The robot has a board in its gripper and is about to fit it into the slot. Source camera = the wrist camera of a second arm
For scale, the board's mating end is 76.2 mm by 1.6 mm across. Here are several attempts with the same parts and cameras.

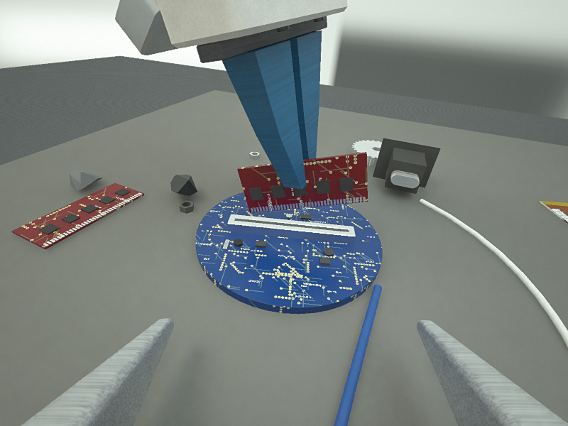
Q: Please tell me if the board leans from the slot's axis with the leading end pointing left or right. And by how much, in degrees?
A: right, 14.3°
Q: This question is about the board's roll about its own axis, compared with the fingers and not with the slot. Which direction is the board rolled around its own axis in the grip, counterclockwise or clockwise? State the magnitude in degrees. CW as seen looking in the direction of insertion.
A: counterclockwise, 24.9°
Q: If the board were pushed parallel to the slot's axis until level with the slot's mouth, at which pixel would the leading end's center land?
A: (304, 226)
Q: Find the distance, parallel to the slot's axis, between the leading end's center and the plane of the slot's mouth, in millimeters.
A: 15.4 mm

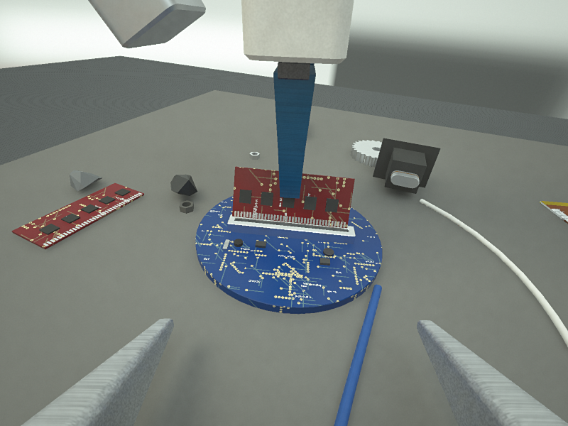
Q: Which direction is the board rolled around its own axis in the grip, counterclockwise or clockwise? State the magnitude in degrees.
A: 0.0°
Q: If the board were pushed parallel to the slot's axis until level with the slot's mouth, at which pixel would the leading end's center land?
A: (289, 226)
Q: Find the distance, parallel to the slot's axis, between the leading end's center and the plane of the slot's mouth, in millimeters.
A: 4.0 mm
